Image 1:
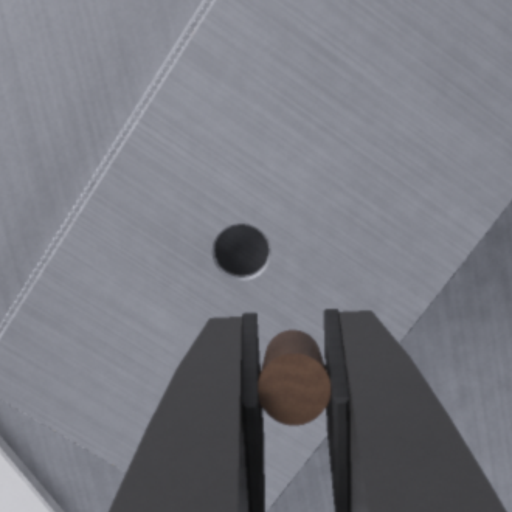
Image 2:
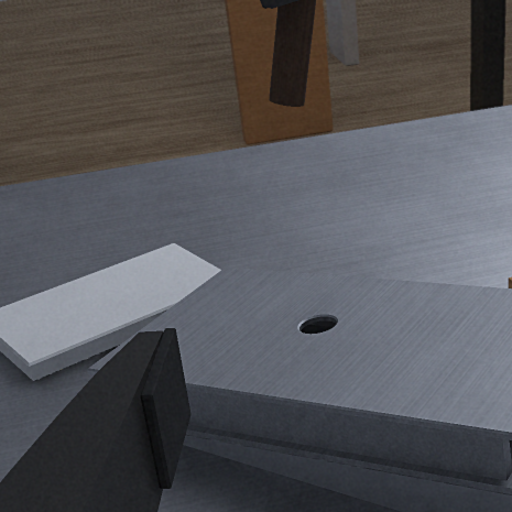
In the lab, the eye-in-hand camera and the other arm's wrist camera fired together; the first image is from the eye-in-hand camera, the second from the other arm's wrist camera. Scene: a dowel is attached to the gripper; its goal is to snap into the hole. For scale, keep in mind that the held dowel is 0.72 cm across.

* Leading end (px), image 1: [292, 357]
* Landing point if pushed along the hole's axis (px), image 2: [334, 334]
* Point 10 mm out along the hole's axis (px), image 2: [309, 285]
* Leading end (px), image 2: [286, 102]
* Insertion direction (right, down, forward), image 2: [0.16, 0.83, 0.53]
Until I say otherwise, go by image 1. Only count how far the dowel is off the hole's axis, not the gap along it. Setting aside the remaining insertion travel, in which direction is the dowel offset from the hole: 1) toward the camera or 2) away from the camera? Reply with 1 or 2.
1
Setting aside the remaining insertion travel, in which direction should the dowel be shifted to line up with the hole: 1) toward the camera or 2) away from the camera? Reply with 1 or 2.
2
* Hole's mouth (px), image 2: [317, 323]
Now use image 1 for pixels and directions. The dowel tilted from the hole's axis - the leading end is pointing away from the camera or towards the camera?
Away
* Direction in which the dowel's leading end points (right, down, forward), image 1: [0.01, -0.16, 0.99]
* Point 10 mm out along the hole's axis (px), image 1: [240, 272]
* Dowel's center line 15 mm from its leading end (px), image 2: [294, 23]
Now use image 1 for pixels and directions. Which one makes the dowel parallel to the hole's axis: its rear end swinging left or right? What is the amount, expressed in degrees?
Right, 1 degree
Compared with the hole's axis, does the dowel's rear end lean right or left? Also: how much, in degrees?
Left, 1 degree
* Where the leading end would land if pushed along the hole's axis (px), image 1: [285, 231]
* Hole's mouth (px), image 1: [241, 252]
